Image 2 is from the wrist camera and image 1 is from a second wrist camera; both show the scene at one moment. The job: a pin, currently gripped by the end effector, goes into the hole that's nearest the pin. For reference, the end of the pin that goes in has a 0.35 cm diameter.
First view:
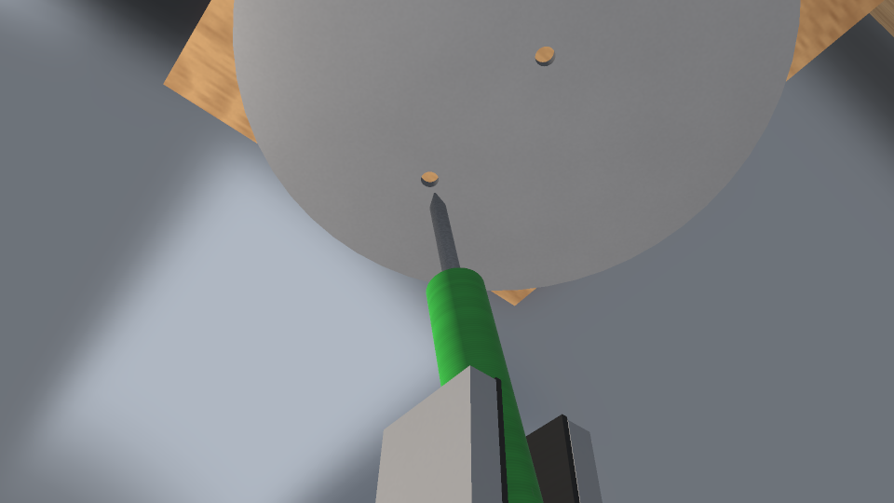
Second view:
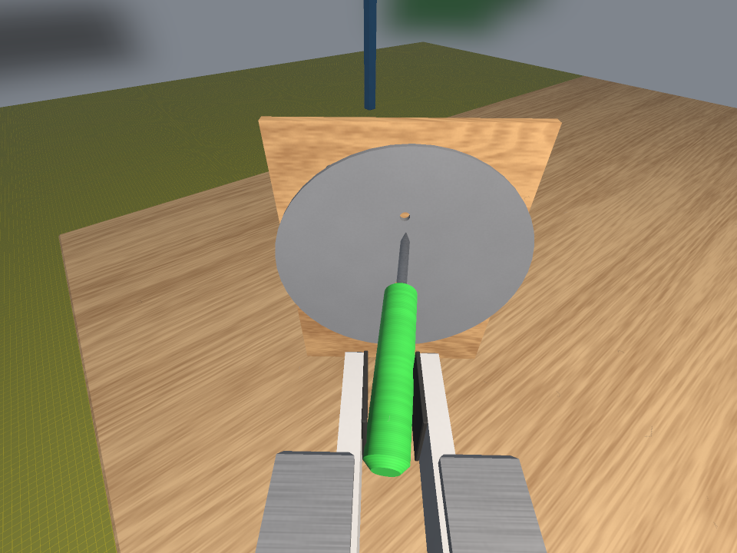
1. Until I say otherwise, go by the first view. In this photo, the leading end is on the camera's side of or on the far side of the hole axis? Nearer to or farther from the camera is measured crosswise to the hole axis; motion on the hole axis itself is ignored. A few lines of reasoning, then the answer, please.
The first view: leading end at (434, 193), hole at (429, 179)
The second view: leading end at (405, 233), hole at (404, 216)
Let g be the gap along the axis, d the offset away from the first view's camera, and s the offset to the right in the first view
s ≈ 1.2 mm
In the first view it looks 3.1 mm out along the axis: 0.53 g + 0.85 d - 0.01 s = 3.1
In the second view it looks 6.2 mm out along the axis: 0.55 g - 0.73 d + 0.4 s = 6.2
Solving: g = 8.3 mm, d = -1.5 mm
=> Camera's side
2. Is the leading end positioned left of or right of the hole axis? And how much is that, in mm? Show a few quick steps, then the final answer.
Leading end at (434, 193), hole at (429, 179)
Gap along the axis ≈ 8.3 mm
Pushed straight in, it lands at (435, 173)
Its miss has a component of 5.1 px right
Scale that way ≈ 4.34 px/mm
Offset = 5.1 / 4.34 = 1.2 mm
=> 1.2 mm right
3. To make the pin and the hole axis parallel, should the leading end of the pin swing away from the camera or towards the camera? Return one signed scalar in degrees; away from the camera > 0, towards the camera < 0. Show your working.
Leading end at (434, 193)
30 mm back along its center line: (454, 285)
If it were straight, that would be at (434, 284)
The difference has a component of 2.1 px away from the camera
At about 4.13 px/mm, that's 2.1 / 4.13 = 0.5 mm
Its back end leans asin(0.5 / 30) = 1° that way, so its leading end points towards the camera
=> 1
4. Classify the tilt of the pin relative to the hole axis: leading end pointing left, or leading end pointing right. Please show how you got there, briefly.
Leading end at (434, 193)
30 mm back along its center line: (454, 285)
If it were straight, that would be at (434, 284)
The difference has a component of 20.5 px right
At about 5.49 px/mm, that's 20.5 / 5.49 = 3.7 mm
Its back end leans asin(3.7 / 30) = 7° that way, so its leading end points left
=> Left
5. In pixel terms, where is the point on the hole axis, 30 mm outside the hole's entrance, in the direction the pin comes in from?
(428, 261)
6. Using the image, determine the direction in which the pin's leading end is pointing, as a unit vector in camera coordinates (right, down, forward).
[-0.13, -0.63, 0.76]
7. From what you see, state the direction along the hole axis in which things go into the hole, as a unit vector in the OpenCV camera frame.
[-0.01, -0.62, 0.78]
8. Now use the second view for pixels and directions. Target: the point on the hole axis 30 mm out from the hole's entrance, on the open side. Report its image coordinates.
(410, 266)
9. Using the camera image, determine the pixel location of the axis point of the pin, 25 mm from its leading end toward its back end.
(401, 280)
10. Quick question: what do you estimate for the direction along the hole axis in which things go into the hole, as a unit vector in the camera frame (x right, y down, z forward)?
[0.02, -0.68, 0.73]
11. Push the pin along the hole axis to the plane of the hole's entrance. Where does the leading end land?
(404, 220)
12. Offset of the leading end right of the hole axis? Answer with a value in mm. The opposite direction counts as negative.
-0.3
